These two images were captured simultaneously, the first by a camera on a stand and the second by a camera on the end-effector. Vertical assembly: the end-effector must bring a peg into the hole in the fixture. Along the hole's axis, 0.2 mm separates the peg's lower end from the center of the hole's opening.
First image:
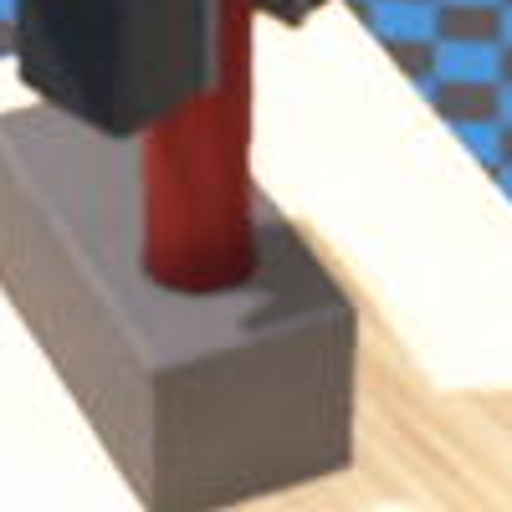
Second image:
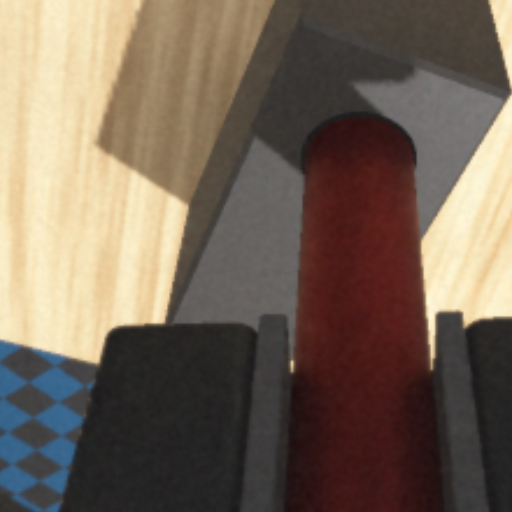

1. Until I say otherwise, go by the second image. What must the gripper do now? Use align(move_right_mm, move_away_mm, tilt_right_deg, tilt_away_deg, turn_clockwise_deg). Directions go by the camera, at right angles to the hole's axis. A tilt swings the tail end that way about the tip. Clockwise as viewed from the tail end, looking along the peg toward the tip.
align(-0.1, -0.1, 0, 0, 0)
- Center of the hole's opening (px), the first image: (199, 258)
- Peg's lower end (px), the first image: (198, 256)
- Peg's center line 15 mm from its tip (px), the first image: (198, 154)
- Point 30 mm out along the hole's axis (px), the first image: (199, 47)
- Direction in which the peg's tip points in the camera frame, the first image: [-0.07, 0.76, 0.64]
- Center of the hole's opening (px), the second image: (358, 160)
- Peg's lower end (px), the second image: (359, 161)
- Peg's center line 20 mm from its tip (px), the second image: (361, 282)
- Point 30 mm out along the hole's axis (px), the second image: (361, 356)
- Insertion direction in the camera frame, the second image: [-0.03, -0.59, 0.80]
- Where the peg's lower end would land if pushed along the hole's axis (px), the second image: (359, 160)
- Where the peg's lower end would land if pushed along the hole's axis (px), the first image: (198, 257)
